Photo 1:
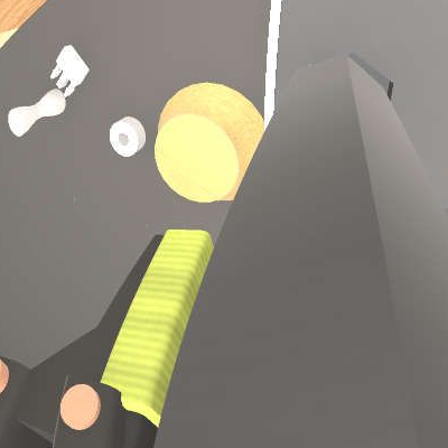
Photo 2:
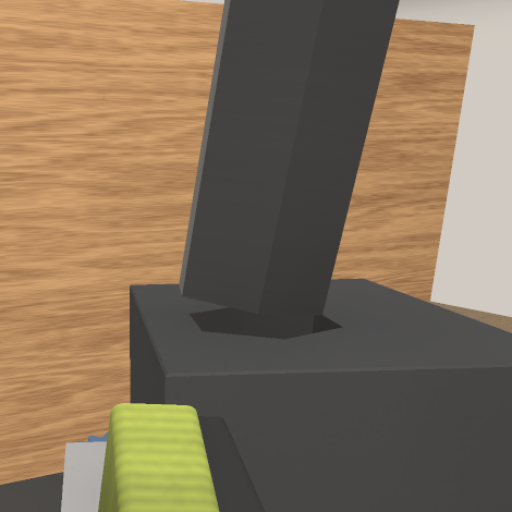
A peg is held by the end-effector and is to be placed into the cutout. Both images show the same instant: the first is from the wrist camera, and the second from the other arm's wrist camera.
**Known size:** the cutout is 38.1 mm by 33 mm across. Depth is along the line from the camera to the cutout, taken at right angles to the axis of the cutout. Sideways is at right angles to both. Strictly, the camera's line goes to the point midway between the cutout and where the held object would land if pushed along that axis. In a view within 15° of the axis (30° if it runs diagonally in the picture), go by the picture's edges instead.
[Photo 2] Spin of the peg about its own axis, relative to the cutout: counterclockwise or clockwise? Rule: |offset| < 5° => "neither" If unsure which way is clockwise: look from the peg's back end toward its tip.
clockwise

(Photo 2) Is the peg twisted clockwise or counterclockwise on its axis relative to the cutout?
clockwise

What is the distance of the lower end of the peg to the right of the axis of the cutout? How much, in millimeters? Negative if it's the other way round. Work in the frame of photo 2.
-4.0
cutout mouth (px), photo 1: (346, 100)
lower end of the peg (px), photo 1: (334, 101)
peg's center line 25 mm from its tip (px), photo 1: (334, 123)
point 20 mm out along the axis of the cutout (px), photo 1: (340, 115)
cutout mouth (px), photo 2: (261, 320)
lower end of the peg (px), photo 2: (246, 298)
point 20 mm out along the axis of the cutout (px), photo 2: (267, 237)
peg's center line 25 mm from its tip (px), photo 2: (267, 191)
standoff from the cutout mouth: 5.5 mm
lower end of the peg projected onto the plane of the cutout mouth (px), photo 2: (244, 320)
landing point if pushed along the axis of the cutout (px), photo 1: (336, 98)

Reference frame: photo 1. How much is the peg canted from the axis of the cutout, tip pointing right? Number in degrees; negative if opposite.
-8
